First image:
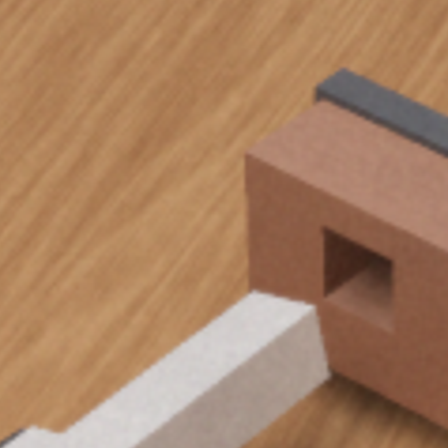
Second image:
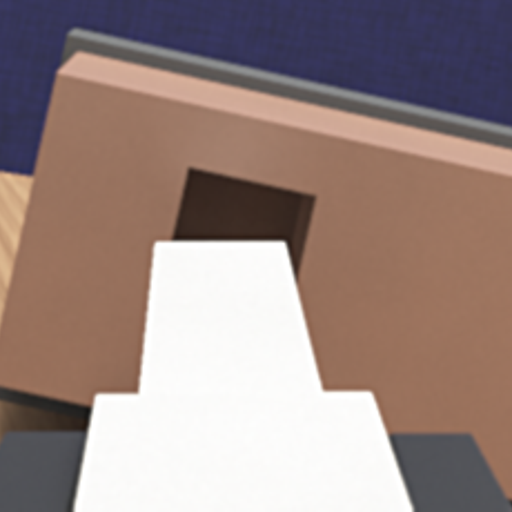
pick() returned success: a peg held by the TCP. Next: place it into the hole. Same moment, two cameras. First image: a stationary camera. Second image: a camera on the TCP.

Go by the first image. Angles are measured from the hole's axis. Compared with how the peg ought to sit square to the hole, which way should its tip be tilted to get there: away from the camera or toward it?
Toward it

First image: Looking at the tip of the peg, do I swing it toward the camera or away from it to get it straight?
Toward

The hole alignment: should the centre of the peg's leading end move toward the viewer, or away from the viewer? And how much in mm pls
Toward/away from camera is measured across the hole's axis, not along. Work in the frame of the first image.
toward, 3.2 mm

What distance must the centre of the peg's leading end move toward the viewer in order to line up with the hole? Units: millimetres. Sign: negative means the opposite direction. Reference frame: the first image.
3.2

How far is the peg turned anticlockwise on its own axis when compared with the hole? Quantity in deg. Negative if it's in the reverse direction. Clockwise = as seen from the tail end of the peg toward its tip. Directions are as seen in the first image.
12

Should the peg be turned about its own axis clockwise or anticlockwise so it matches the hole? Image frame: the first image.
clockwise

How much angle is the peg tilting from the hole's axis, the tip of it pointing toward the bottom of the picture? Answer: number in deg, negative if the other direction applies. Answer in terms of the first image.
-1
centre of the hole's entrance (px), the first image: (358, 279)
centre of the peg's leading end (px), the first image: (291, 334)
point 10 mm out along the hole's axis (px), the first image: (323, 305)
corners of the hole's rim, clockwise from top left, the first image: (322, 225), (393, 260), (393, 333), (323, 298)
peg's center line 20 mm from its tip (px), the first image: (221, 387)
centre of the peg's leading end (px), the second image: (219, 306)
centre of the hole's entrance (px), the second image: (237, 245)
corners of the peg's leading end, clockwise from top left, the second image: (155, 243), (283, 242), (282, 369), (154, 370)
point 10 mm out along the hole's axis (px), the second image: (237, 266)
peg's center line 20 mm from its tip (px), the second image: (223, 366)
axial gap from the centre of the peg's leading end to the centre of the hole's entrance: 17.3 mm
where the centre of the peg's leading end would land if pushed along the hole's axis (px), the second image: (221, 265)
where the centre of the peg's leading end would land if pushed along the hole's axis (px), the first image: (352, 290)
